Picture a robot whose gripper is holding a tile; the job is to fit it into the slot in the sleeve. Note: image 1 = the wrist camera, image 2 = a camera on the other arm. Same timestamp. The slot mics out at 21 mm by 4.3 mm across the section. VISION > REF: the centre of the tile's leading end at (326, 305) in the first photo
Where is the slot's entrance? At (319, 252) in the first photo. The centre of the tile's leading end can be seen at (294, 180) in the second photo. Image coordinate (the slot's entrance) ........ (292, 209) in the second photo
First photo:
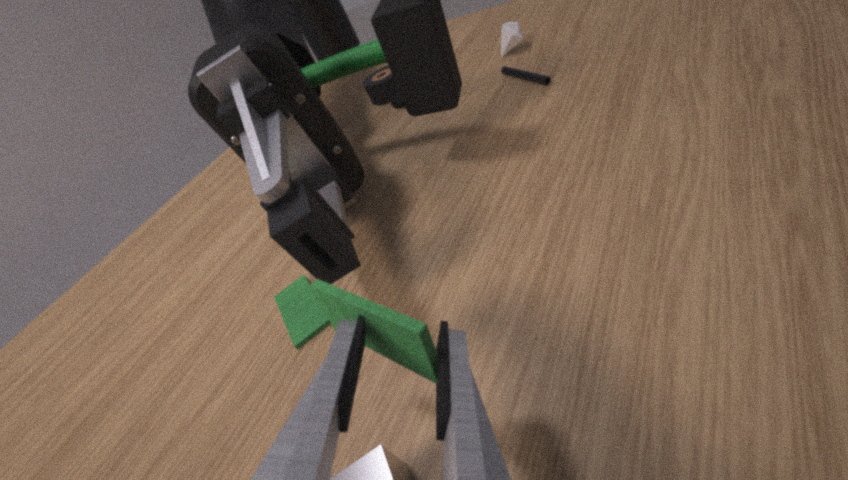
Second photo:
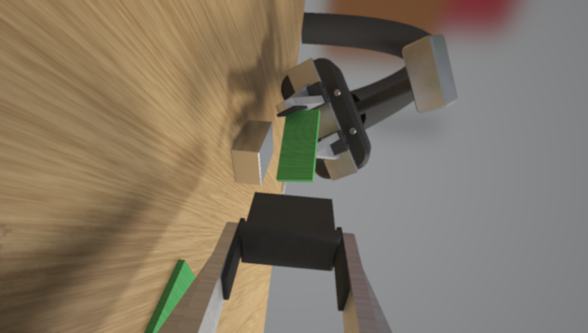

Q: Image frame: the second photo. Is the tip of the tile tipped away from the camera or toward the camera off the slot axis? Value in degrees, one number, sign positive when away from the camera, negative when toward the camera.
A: 34
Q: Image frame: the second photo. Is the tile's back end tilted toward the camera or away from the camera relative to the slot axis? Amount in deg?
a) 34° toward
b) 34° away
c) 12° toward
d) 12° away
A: a
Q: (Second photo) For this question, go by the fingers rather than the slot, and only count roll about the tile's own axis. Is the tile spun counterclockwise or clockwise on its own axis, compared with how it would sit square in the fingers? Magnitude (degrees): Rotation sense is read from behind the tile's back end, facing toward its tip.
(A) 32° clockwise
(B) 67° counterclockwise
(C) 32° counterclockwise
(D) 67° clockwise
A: C
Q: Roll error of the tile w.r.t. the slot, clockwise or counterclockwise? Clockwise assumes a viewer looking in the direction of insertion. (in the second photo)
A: clockwise
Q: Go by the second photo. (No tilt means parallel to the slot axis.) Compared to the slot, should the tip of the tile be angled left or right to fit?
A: Right.
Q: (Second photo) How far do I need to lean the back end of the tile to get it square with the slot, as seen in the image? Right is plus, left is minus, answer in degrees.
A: -2°
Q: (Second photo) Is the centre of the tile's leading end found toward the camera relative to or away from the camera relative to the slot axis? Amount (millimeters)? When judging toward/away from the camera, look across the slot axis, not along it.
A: away, 2.1 mm
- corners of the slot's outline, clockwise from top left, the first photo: (296, 238), (306, 232), (339, 266), (330, 271)
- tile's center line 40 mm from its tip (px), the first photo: (419, 349)
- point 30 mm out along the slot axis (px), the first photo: (334, 312)
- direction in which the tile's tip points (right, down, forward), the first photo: [-0.76, -0.18, 0.63]
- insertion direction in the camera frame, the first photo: [-0.35, -0.60, 0.72]
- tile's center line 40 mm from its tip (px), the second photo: (302, 118)
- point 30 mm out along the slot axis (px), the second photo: (295, 172)
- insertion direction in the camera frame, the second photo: [-0.06, 0.53, -0.84]
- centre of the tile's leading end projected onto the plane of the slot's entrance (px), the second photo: (291, 213)
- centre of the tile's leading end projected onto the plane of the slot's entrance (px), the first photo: (314, 256)
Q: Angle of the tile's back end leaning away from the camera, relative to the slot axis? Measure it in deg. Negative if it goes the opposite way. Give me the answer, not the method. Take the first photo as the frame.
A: -17
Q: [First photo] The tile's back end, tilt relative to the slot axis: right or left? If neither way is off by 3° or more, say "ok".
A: right
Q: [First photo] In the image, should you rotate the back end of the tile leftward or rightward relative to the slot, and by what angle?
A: Leftward, 30°
